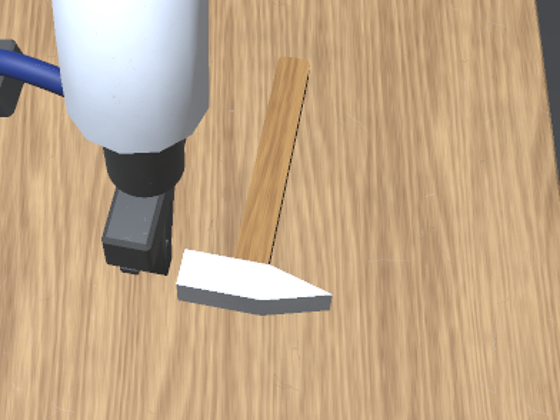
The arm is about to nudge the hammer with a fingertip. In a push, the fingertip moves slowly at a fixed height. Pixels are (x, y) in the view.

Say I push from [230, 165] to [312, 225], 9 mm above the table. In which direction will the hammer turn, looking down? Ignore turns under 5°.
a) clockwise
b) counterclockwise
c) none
a

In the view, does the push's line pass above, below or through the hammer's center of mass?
Above it

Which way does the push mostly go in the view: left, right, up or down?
right
